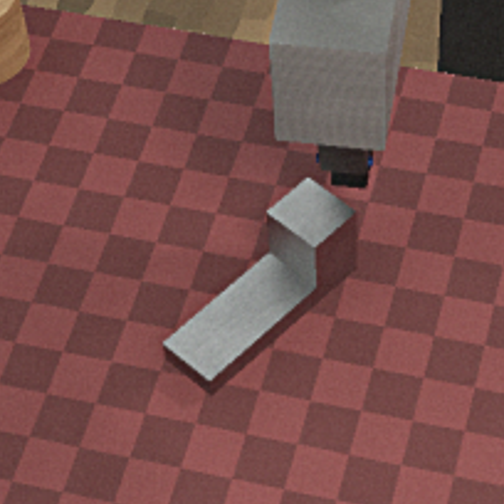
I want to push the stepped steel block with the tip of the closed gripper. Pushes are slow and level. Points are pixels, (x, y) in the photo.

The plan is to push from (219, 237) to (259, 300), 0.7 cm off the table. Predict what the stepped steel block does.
It slides, and turns counterclockwise by about 25° (seen from above).
